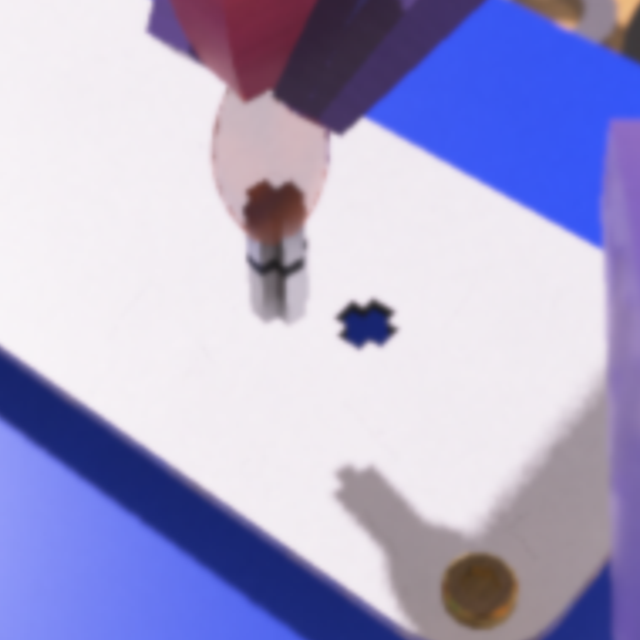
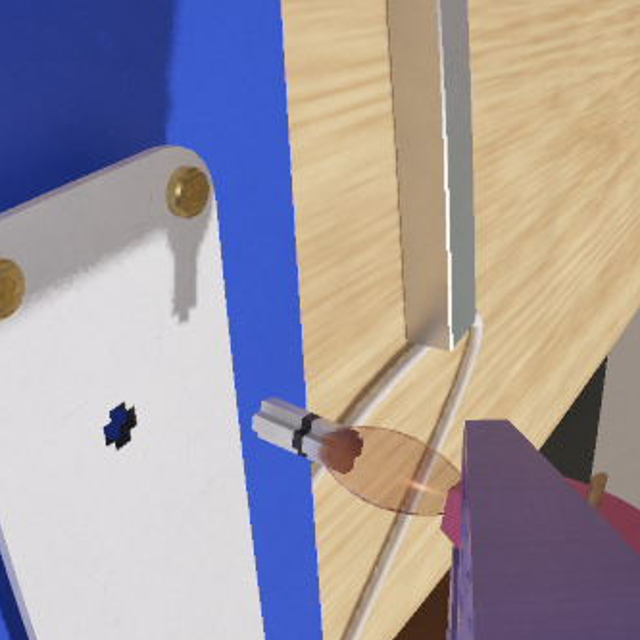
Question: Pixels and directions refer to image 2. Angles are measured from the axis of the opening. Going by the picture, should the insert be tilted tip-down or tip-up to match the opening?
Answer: tip-down
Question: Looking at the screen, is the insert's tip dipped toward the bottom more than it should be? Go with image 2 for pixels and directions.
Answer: No
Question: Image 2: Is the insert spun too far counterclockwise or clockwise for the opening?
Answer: Clockwise
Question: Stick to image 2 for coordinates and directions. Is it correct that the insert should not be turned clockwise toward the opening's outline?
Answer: Yes
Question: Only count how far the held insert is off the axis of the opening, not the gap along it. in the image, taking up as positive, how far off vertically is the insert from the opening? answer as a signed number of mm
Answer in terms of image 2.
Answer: +6.0 mm
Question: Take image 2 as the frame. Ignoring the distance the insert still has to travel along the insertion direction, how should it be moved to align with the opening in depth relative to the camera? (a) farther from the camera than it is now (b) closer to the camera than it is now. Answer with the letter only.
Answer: b
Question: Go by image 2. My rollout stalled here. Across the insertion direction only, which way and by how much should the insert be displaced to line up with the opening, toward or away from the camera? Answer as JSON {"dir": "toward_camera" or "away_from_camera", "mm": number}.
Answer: {"dir": "toward_camera", "mm": 7.8}
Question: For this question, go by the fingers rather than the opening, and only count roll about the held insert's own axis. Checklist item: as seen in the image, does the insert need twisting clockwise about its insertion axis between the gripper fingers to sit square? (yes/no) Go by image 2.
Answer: No
